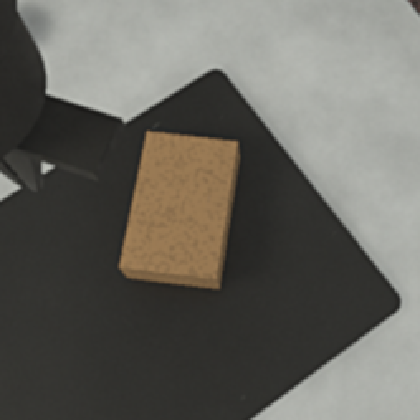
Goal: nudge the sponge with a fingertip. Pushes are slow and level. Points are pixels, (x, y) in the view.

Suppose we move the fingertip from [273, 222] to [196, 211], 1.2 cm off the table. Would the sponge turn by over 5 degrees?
No.
